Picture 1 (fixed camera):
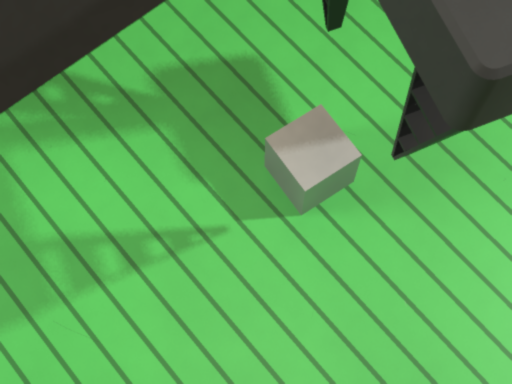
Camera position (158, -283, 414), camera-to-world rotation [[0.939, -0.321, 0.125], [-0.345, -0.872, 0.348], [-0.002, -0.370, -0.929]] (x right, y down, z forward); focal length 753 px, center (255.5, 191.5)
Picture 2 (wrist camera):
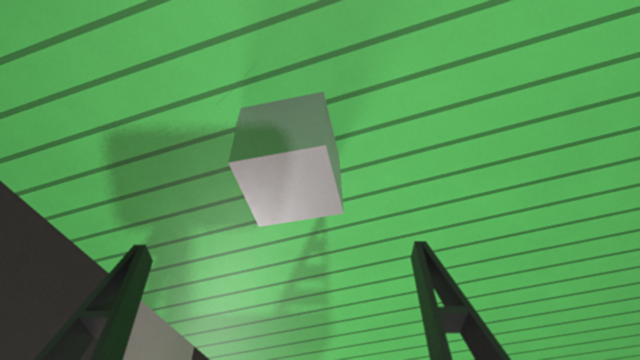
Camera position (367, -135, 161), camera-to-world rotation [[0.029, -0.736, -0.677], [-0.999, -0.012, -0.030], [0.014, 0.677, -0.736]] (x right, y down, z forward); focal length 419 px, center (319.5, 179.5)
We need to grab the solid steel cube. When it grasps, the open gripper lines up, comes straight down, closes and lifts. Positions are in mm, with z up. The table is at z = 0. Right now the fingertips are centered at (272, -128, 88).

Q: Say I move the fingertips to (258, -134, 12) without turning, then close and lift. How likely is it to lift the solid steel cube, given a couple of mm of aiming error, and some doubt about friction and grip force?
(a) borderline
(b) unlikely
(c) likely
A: c

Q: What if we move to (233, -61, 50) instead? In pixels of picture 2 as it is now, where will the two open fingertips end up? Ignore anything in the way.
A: (32, 235) and (214, 232)

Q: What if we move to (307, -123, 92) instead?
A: (82, 166) and (422, 162)

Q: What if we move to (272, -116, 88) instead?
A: (106, 252) and (369, 249)

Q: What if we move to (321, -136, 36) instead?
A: (185, 6) and (437, 4)

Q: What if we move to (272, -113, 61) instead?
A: (127, 185) and (352, 182)

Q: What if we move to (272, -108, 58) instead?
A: (114, 178) and (336, 176)

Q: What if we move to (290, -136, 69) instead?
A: (178, 160) and (437, 158)
